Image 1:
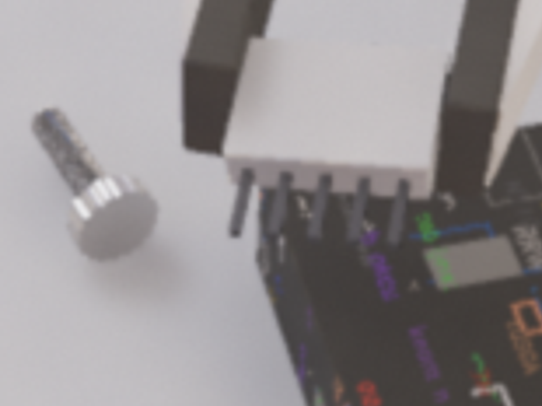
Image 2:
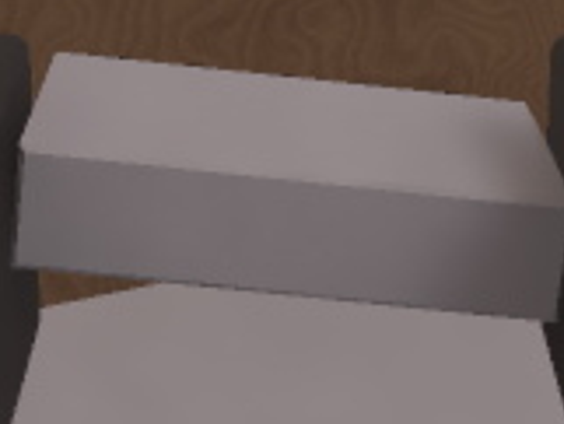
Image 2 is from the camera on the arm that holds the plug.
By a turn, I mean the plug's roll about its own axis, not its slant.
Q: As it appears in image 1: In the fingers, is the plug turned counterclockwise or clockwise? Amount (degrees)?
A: 7° counterclockwise
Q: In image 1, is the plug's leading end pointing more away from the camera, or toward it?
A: Toward
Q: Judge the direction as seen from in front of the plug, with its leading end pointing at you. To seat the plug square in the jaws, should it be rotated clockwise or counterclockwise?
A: Clockwise
